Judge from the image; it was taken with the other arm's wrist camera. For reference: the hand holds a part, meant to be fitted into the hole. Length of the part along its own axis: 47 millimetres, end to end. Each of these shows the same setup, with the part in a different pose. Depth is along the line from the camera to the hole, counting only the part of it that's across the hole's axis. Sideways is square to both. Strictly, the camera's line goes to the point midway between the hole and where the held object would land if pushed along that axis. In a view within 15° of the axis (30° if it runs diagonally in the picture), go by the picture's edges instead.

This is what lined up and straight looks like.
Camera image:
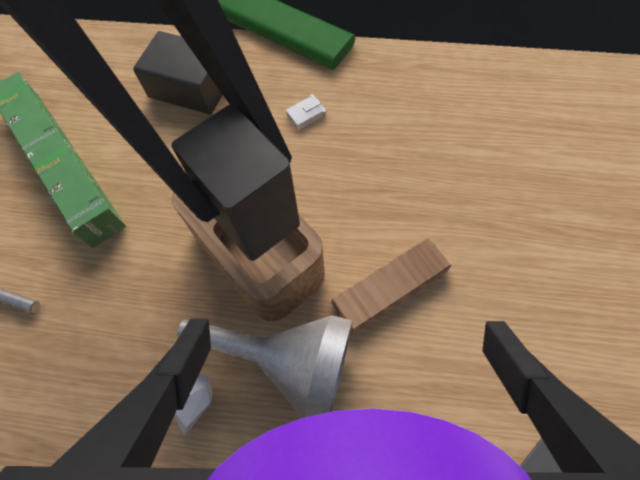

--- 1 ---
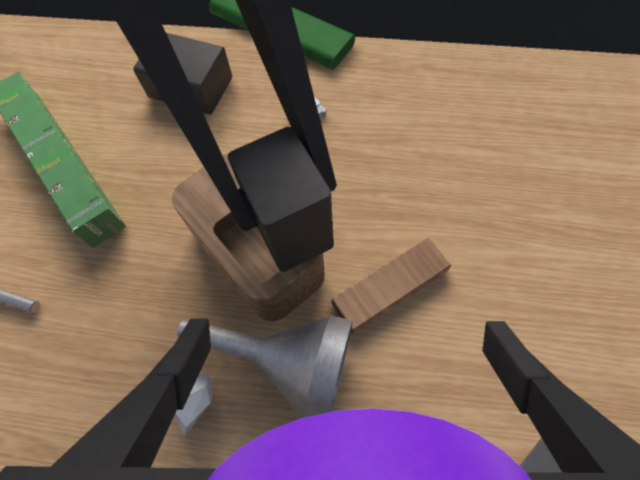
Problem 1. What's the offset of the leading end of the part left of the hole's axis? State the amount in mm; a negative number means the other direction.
-15

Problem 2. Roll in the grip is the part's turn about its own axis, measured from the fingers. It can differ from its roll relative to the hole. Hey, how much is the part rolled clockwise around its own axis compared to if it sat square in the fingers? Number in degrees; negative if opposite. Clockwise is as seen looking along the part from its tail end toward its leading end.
0

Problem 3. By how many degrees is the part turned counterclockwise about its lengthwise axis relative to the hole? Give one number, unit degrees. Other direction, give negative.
-13

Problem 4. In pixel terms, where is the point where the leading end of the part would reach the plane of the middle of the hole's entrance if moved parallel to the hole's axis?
[293, 237]

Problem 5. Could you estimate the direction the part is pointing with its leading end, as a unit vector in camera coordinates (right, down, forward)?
[0.05, 0.41, 0.91]

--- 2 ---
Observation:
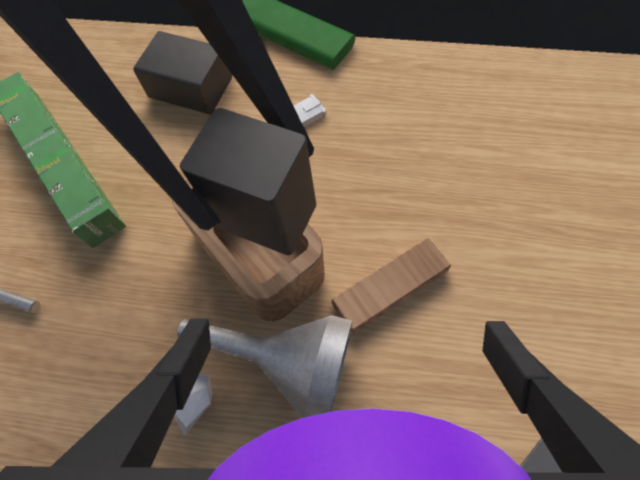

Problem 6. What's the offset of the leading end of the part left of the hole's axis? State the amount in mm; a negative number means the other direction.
-6

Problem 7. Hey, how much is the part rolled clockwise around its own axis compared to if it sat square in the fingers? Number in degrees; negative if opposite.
-26

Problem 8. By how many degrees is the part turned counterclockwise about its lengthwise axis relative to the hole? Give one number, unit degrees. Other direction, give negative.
26

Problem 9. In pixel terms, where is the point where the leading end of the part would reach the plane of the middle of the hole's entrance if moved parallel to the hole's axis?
[275, 240]

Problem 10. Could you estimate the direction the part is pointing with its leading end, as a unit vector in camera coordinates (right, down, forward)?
[0.07, 0.40, 0.92]

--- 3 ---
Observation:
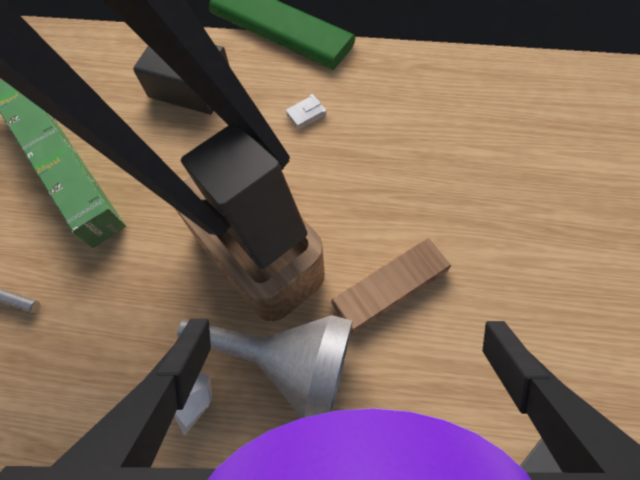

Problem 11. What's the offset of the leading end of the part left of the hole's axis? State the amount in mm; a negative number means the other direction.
-3

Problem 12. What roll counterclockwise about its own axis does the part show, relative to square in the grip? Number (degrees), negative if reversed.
-14

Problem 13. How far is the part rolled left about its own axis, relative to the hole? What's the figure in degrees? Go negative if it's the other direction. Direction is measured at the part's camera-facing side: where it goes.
1

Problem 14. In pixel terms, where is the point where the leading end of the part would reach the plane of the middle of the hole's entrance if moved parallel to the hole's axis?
[267, 235]

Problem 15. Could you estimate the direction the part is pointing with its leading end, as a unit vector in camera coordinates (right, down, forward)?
[0.21, 0.55, 0.81]

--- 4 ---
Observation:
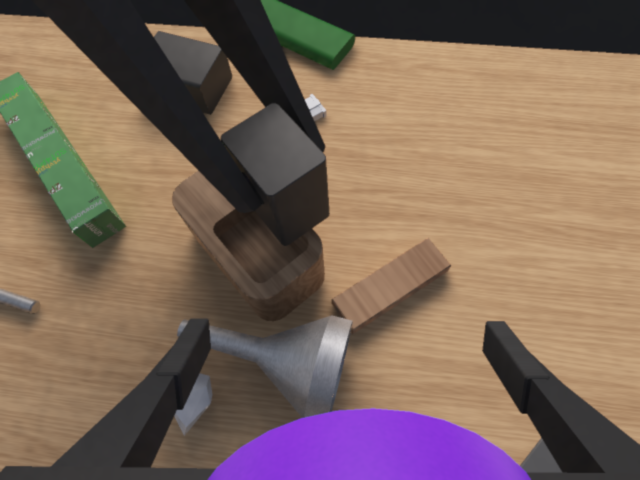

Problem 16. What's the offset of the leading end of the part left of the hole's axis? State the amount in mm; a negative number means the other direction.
-16

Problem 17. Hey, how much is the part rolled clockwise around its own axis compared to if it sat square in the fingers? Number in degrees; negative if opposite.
13

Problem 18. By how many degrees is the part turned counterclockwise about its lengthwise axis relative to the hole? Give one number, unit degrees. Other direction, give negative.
-3

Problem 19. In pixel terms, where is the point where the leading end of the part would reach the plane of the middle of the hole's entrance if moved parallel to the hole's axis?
[287, 211]

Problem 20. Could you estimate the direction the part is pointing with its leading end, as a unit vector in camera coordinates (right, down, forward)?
[0.05, 0.40, 0.91]

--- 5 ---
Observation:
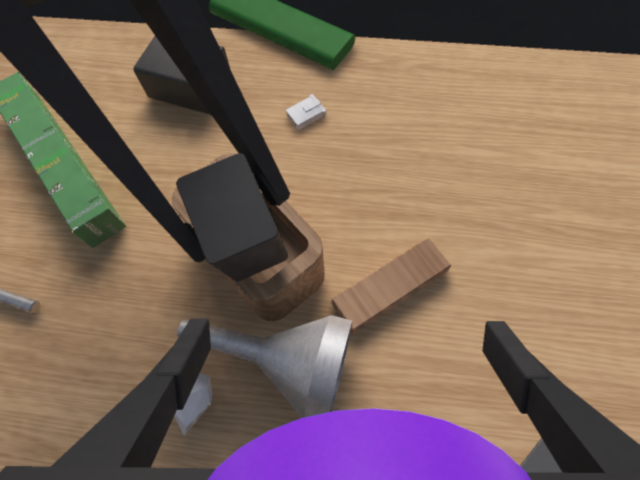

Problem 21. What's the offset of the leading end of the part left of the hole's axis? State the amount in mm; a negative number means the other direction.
6

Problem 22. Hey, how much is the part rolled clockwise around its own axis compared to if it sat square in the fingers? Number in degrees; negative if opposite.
15

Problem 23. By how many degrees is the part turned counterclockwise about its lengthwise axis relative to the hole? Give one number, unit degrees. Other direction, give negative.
-16

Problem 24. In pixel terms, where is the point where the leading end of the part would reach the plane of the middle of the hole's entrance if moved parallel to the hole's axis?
[250, 243]

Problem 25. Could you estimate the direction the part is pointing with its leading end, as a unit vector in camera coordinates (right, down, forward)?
[0.01, 0.22, 0.97]

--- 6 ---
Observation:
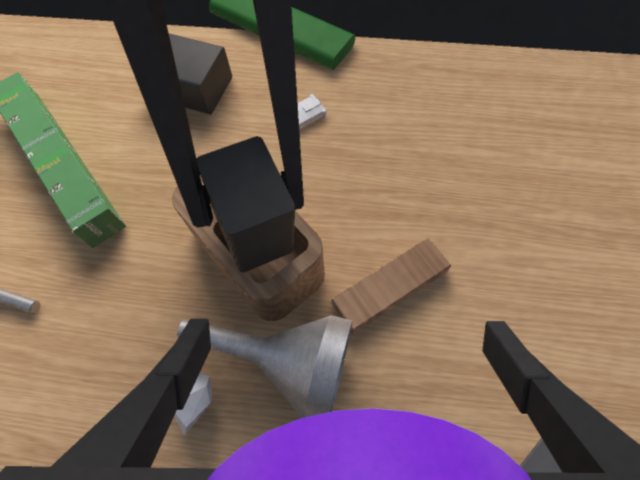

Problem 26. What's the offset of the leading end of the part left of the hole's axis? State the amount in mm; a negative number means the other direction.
2

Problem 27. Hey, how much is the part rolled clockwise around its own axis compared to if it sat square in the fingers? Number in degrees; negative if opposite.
-14

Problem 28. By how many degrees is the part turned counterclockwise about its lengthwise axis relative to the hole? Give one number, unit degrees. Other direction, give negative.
-15

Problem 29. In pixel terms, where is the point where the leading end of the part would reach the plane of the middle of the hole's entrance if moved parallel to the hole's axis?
[255, 234]

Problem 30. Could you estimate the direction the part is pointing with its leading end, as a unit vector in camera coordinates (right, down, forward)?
[-0.07, 0.36, 0.93]

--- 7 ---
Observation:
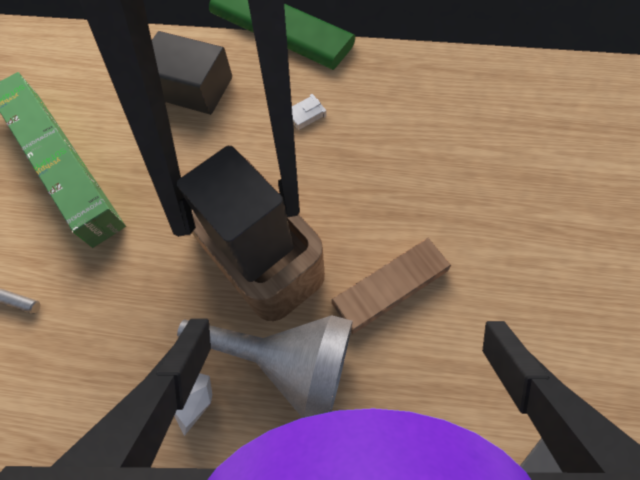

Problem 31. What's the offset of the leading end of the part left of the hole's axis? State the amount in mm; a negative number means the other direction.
5

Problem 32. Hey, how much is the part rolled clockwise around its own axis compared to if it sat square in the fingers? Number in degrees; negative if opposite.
-31

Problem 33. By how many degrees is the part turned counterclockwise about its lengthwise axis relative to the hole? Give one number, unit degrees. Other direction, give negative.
1

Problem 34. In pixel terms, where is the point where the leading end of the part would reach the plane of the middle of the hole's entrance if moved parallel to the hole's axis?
[250, 240]

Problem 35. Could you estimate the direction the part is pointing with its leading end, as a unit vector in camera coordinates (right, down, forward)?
[0.04, 0.40, 0.91]
